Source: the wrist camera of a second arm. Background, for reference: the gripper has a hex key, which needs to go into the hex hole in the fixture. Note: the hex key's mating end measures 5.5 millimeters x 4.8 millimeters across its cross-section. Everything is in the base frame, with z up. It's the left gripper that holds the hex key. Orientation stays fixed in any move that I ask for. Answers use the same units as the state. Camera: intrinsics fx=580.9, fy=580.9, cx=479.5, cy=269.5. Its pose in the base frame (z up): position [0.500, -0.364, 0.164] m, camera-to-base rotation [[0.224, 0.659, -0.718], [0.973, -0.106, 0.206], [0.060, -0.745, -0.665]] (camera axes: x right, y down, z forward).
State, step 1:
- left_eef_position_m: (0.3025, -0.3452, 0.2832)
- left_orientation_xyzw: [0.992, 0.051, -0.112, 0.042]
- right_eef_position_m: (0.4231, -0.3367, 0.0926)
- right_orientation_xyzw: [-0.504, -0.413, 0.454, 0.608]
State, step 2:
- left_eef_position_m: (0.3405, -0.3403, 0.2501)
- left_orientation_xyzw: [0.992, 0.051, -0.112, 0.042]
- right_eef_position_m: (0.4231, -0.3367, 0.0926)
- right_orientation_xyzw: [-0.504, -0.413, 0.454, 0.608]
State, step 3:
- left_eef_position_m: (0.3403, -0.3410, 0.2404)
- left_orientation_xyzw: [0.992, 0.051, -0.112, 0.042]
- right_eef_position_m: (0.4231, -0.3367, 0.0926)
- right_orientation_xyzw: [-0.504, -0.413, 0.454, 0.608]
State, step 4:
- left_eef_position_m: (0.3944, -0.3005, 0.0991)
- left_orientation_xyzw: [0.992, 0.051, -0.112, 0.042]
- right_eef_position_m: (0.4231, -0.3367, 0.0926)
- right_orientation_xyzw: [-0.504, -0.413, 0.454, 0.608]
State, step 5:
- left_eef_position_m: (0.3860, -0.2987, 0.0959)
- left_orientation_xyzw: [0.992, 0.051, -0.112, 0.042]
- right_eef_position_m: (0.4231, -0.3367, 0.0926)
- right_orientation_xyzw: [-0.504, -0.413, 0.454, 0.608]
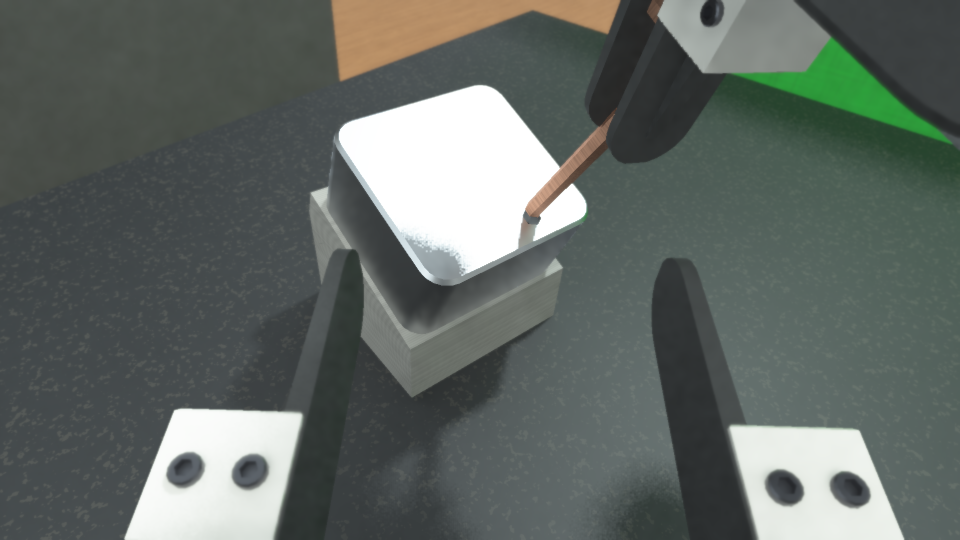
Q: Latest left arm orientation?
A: [0.992, 0.051, -0.112, 0.042]
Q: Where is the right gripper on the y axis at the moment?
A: -0.3367
